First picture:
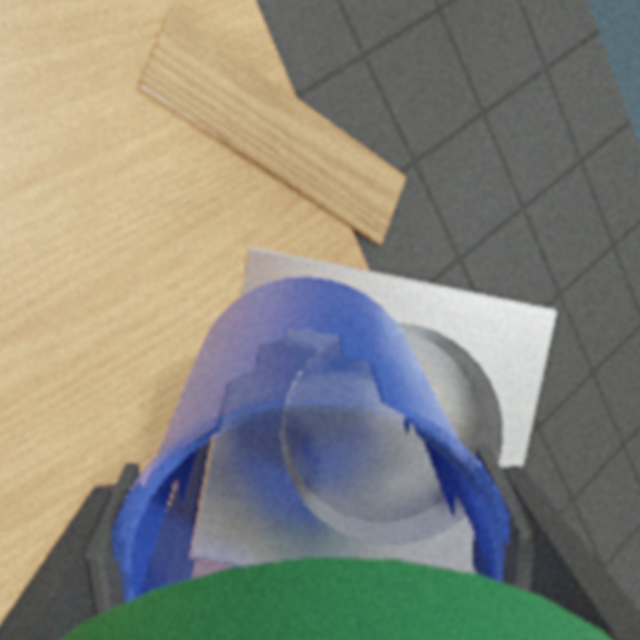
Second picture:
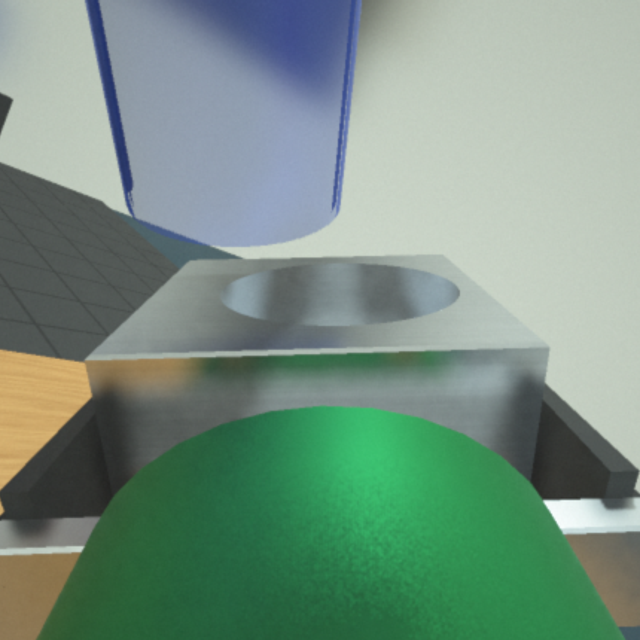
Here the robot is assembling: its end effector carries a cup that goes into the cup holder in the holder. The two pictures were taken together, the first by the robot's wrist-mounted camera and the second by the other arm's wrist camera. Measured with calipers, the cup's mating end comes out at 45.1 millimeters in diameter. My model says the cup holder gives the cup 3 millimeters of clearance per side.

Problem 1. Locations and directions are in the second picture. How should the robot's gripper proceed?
Swing the cup's back end 4° to the left and 18° away from the viewer, pivoting on its tip. Move the cup 2.12 cm to the right and 0.83 cm toward the viewer. Then slide it straight in.
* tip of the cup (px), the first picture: (305, 386)
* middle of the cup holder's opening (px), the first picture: (393, 434)
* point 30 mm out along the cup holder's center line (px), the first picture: (408, 445)
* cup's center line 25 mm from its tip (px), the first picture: (307, 433)
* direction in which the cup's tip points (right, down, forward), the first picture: [-0.05, -0.40, 0.91]
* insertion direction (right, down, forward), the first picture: [-0.04, -0.09, 1.00]
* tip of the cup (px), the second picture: (236, 196)
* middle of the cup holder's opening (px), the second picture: (339, 288)
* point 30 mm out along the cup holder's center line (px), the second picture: (337, 139)
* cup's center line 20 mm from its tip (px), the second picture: (232, 96)
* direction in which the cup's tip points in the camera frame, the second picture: [-0.08, 0.77, 0.64]
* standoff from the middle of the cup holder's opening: 1.90 cm
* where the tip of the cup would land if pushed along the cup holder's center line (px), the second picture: (243, 282)
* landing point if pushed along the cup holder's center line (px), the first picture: (306, 385)
